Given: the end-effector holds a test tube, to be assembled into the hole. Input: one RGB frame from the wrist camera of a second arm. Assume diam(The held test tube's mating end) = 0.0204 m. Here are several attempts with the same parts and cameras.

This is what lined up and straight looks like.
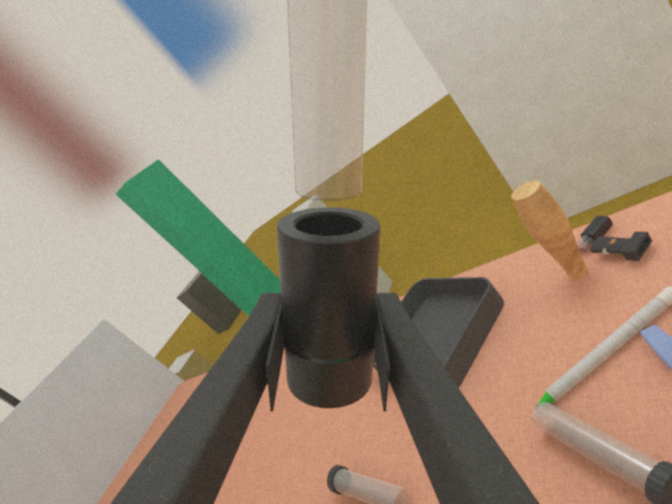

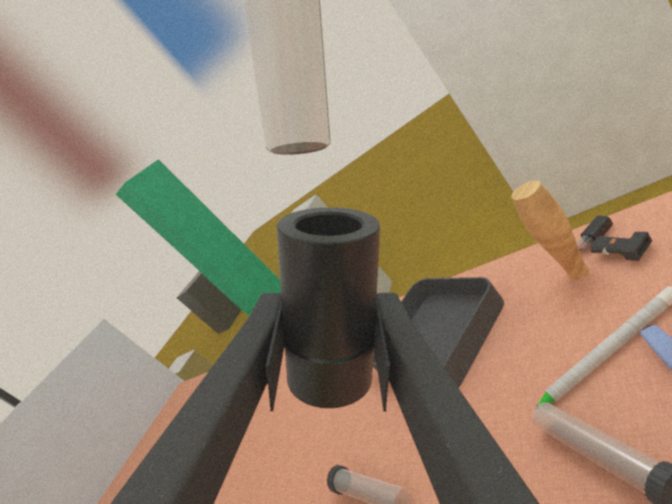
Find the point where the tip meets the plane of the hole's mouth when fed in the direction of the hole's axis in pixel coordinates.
[301, 213]

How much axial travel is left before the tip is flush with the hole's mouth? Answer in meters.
0.0216 m

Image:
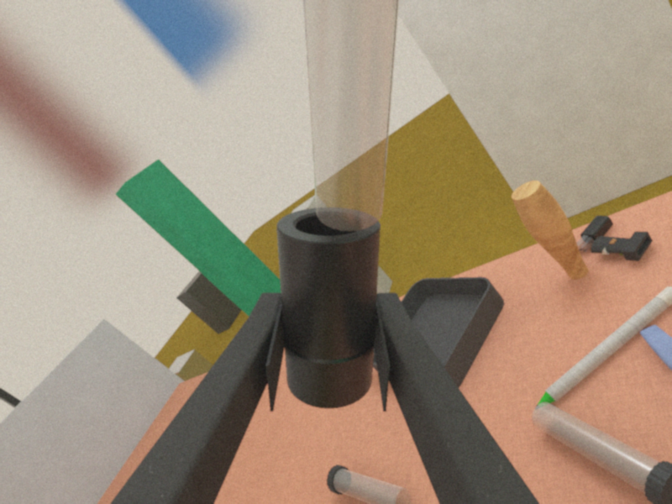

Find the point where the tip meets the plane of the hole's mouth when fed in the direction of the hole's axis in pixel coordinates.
[348, 223]

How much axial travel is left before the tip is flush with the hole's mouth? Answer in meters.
0.0038 m

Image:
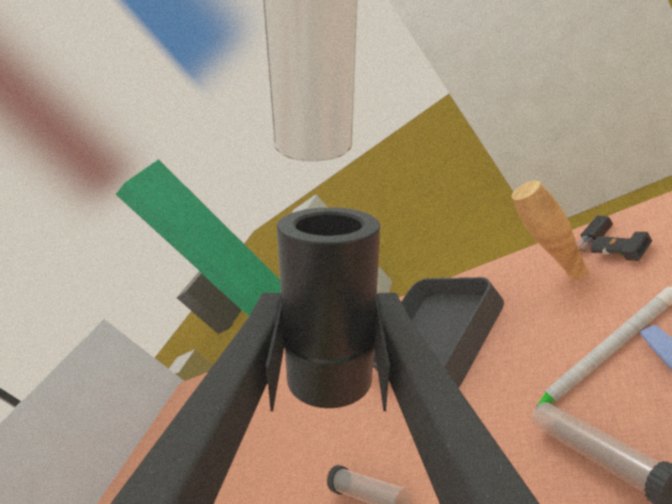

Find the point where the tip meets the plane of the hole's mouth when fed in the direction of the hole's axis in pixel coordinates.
[315, 236]

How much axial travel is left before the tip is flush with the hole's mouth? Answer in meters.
0.0250 m

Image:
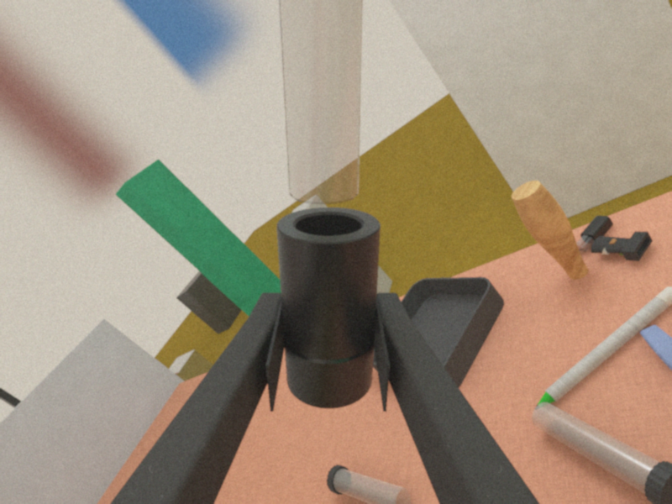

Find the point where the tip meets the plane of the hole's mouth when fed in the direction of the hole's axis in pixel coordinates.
[324, 228]

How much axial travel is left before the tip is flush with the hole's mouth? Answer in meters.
0.0104 m

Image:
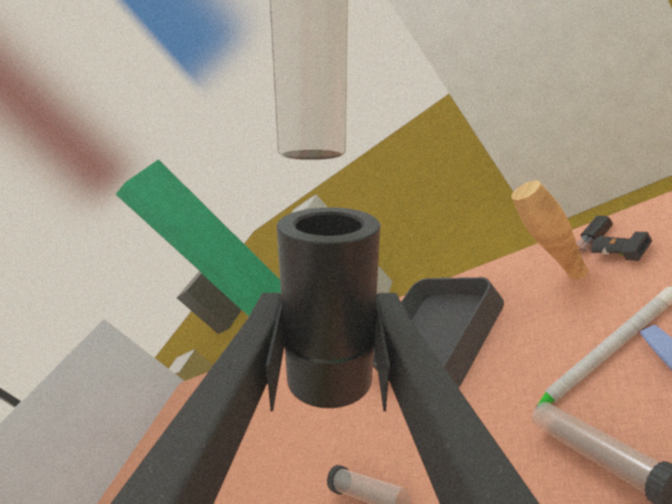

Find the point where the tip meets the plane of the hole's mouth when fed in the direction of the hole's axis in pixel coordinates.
[313, 220]

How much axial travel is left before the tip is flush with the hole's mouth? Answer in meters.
0.0209 m

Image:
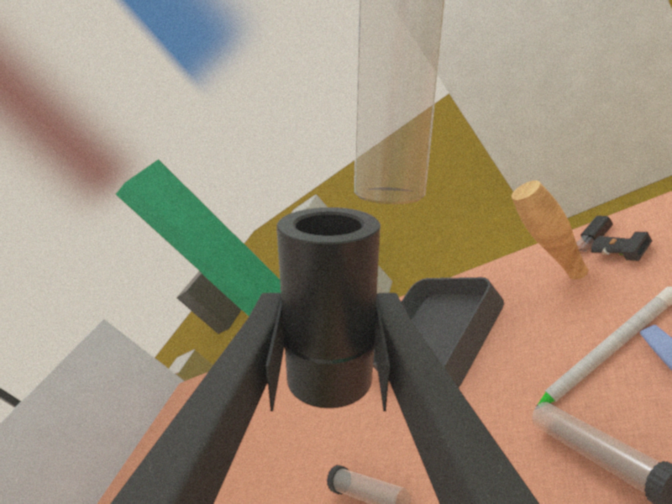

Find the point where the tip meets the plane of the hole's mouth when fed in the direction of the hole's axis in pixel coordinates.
[387, 229]

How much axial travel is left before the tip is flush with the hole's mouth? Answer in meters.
0.0107 m

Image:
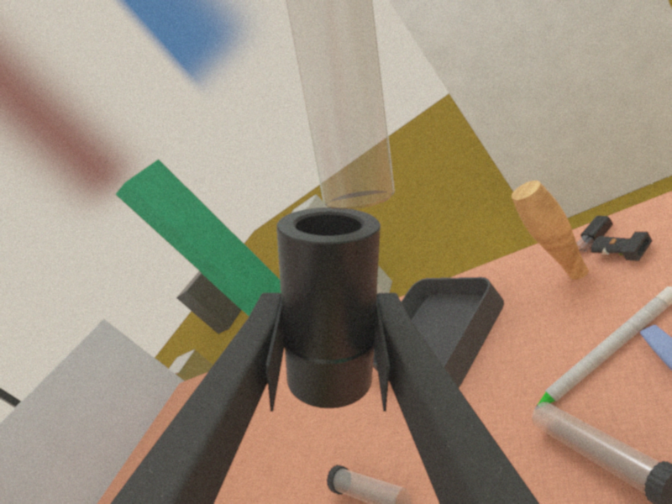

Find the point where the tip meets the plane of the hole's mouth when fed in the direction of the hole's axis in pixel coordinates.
[358, 232]

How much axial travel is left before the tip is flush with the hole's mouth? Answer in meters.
0.0102 m
